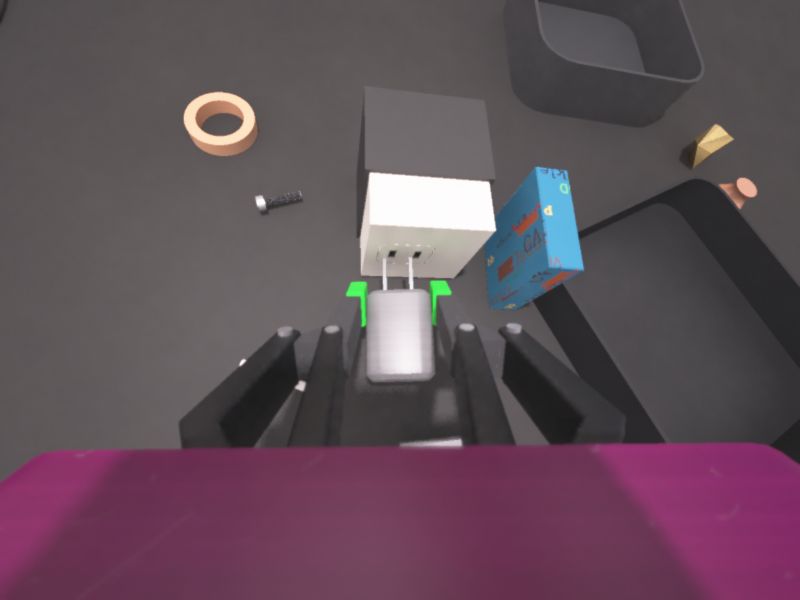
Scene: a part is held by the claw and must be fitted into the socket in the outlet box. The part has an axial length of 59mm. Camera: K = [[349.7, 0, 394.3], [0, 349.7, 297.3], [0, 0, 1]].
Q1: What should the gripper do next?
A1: Twist the part 10° clockwise, as seen from its rear end. Shift the part 3.7 mm to the right and 0.9 mm away from the viewer. Then slide it straight in.

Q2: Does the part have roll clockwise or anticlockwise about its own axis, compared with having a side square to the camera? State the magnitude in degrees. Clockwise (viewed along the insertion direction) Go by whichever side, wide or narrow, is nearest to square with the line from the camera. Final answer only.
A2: 0°

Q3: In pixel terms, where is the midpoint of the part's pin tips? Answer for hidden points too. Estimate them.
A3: [397, 259]

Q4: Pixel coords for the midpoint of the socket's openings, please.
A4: [404, 254]

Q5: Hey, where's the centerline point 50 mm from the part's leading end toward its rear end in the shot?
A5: [400, 360]

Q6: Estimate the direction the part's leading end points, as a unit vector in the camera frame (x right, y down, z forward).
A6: [-0.03, -0.96, 0.28]

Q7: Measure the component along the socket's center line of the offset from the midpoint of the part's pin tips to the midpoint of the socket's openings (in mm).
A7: 3.0 mm

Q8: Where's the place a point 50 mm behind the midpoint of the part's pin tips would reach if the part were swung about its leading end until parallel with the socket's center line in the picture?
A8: [401, 360]

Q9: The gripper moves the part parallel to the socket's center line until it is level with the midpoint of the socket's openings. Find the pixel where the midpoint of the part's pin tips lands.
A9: [397, 254]
